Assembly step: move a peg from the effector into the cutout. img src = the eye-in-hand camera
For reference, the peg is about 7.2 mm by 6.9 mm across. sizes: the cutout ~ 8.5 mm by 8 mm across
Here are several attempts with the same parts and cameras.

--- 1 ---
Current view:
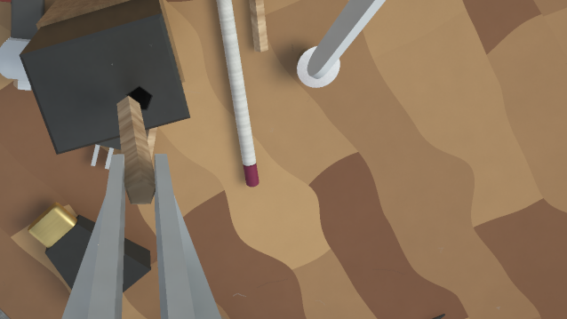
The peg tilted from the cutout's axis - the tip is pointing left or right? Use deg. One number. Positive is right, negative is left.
-3
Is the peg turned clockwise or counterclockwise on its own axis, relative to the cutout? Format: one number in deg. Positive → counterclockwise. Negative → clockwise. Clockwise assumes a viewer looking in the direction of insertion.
1
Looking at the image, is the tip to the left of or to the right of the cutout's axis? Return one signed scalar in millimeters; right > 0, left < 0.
-4
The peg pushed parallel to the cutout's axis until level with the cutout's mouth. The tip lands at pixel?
(128, 98)

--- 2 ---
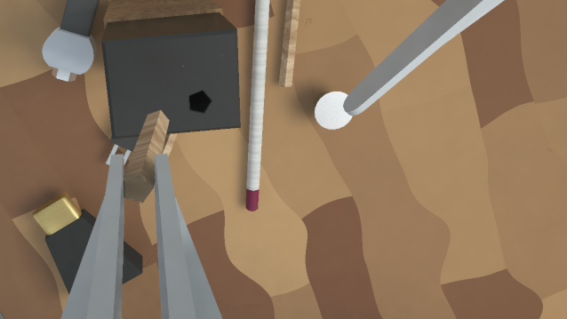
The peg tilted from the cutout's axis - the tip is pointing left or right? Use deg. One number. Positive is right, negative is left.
5
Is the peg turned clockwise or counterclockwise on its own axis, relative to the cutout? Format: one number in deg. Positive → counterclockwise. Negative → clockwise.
-2
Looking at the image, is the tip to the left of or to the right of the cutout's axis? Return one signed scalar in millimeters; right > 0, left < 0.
-15
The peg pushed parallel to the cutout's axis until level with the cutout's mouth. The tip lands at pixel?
(155, 98)

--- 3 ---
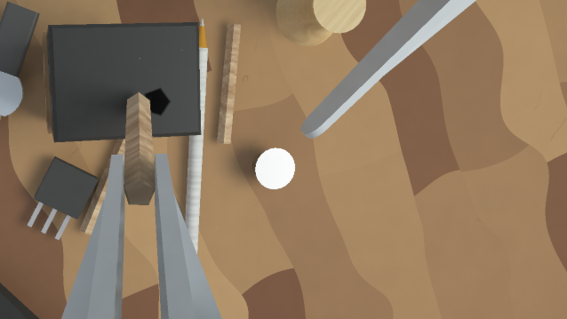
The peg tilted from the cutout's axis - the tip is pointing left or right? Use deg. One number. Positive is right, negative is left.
9
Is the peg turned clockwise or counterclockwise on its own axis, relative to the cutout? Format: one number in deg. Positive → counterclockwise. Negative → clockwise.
15
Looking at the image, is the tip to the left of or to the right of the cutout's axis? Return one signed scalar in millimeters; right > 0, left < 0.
-6
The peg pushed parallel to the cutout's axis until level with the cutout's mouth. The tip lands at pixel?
(137, 102)

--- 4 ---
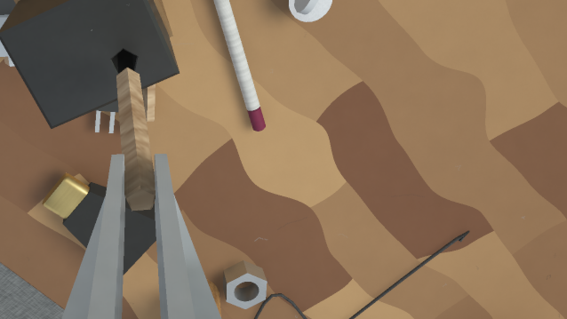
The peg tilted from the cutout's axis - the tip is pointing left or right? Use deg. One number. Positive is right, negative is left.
-1
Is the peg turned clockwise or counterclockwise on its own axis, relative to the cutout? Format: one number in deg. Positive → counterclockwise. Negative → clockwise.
-3
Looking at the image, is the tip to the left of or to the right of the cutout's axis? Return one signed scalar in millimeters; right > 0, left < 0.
1
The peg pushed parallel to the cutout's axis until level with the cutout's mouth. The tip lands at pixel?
(127, 67)

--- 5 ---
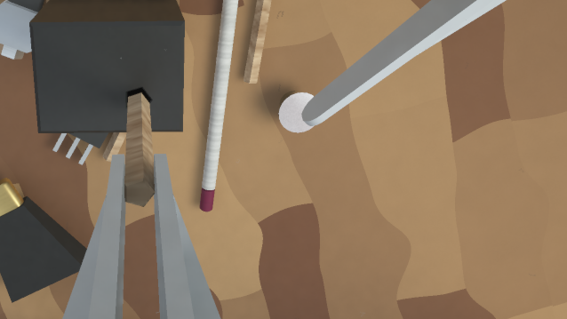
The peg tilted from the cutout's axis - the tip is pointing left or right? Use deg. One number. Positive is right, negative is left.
0
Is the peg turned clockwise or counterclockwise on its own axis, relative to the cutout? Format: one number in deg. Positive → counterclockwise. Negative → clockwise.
0
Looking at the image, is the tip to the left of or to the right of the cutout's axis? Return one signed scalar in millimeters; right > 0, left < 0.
0
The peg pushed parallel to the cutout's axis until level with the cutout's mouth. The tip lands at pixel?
(137, 100)
